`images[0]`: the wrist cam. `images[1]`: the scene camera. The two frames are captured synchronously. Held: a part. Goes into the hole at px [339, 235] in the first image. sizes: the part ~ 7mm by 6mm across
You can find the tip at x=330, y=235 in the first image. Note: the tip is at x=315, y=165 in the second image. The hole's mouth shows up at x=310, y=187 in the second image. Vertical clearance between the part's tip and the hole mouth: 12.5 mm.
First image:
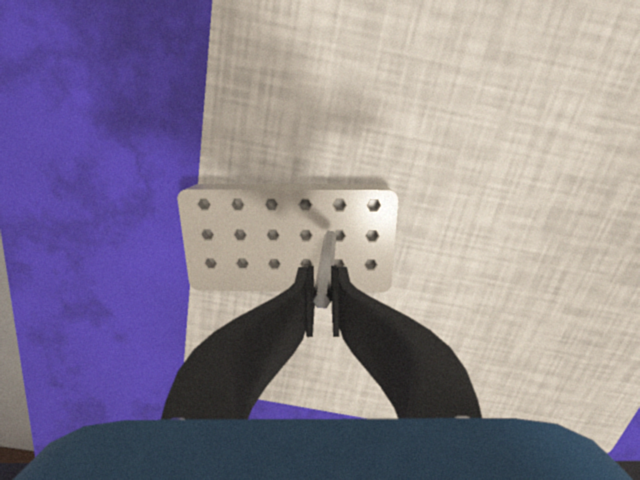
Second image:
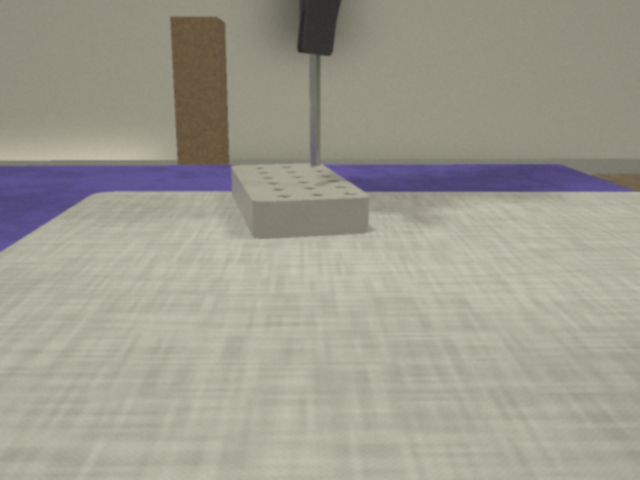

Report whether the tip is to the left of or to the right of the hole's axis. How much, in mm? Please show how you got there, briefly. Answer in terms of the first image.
Tip at x=330, y=235, hole at x=339, y=235
Gap along the axis ≈ 12.5 mm
Pushed straight in, it lands at x=330, y=229
Its miss has a component of 8.5 px left
Scale that way ≈ 1.64 px/mm
Offset = 8.5 / 1.64 = 5.2 mm
Answer: left, 5.2 mm
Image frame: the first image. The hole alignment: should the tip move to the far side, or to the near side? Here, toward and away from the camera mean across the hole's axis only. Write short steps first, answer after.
The first image: tip at x=330, y=235, hole at x=339, y=235
The second image: tip at x=315, y=165, hole at x=310, y=187
Let g be the gap along the axis, d the offset away from the first image's camera, and s the offset to the right in the first image
s ≈ -5.2 mm
In the first image it looks -0.6 mm out along the axis: 0.31 g + 0.95 d + 0.04 s = -0.6
In the second image it looks 13.5 mm out along the axis: 0.98 g - 0.05 d - 0.18 s = 13.5
Solving: g = 12.6 mm, d = -4.5 mm
Answer: far side
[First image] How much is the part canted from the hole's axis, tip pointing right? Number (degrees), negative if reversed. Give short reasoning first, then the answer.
Tip at x=330, y=235
50 mm back along its center line: x=325, y=271
If it were straight, that would be at x=330, y=271
The difference has a component of 4.9 px left
At about 2.31 px/mm, that's 4.9 / 2.31 = 2.1 mm
Its tail end leans asin(2.1 / 50) = 2° that way, so its tip points right
Answer: 2
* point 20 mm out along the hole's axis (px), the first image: x=339, y=247
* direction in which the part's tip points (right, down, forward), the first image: [0.07, -0.32, 0.94]
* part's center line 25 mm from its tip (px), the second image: x=315, y=123
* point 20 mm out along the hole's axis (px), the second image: x=310, y=154
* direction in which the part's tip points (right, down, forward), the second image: [0.00, 0.98, 0.22]
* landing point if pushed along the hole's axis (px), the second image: x=315, y=186
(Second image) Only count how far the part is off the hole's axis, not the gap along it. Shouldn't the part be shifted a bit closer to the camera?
Yes
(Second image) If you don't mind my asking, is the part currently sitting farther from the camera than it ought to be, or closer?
farther
